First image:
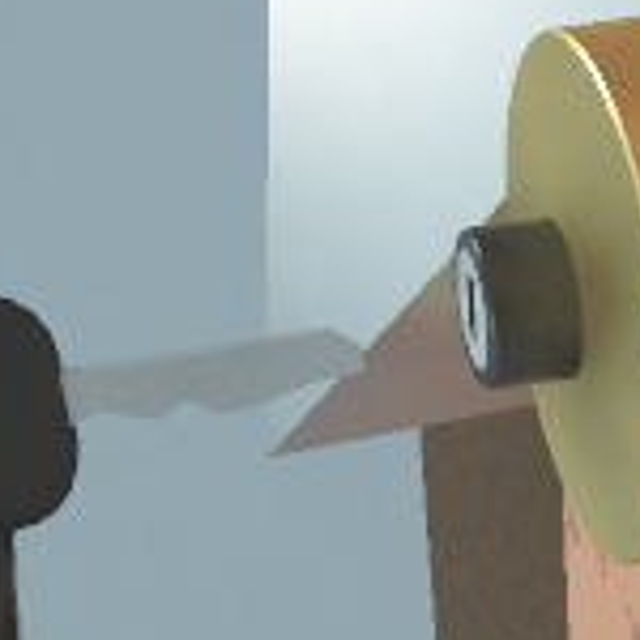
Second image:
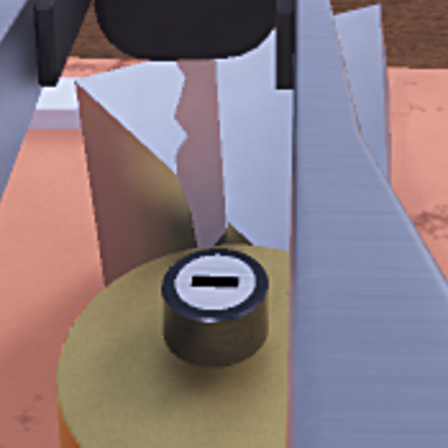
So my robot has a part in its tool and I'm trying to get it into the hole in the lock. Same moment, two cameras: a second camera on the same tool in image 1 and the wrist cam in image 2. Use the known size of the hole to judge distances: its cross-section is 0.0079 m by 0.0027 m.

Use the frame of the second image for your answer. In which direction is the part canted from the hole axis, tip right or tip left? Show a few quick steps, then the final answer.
Tip at (205, 244)
30 mm back along its center line: (192, 66)
If it were straight, that would be at (202, 73)
The difference has a component of 10.3 px left
At about 6.75 px/mm, that's 10.3 / 6.75 = 1.5 mm
Its tail end leans asin(1.5 / 30) = 3° that way, so its tip points right
Answer: Right

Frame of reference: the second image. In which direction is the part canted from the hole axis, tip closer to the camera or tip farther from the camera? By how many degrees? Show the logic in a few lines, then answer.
If it were straight, the part would be seen about 52° from end-on
It's seen about 57° from end-on
Its tail end leans 57 - 52 = 5° farther from the camera, so its tip points closer to the camera
Answer: Closer, 5°

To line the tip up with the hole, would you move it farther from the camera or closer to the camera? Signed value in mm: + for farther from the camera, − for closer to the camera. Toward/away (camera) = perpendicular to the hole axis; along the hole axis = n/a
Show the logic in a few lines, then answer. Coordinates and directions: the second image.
The second image: tip at (205, 244), hole at (215, 281)
The first image: tip at (363, 357), hole at (472, 309)
Let g be the gap along the axis, d the offset away from the second image's camera, and s the offset to the right in the second image
s ≈ -1.5 mm
In the second image it looks 5.6 mm out along the axis: 0.77 g + 0.64 d = 5.6
In the first image it looks 11.7 mm out along the axis: 0.98 g + 0.18 d - 0.05 s = 11.7
Solving: g = 13.2 mm, d = -7.1 mm
Answer: 7.1

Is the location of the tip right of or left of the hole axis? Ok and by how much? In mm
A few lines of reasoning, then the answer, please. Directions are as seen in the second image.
Tip at (205, 244), hole at (215, 281)
Gap along the axis ≈ 13.1 mm
Pushed straight in, it lands at (206, 313)
Its miss has a component of 9.1 px left
Scale that way ≈ 6.17 px/mm
Offset = 9.1 / 6.17 = 1.5 mm
Answer: Left, 1.5 mm
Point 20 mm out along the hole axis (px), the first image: (288, 333)
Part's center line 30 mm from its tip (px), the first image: (82, 399)
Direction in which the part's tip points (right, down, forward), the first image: [0.98, -0.16, -0.14]
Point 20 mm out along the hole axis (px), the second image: (214, 178)
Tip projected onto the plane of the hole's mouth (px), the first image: (489, 341)

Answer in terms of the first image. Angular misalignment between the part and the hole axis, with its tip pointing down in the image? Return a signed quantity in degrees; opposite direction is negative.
-1
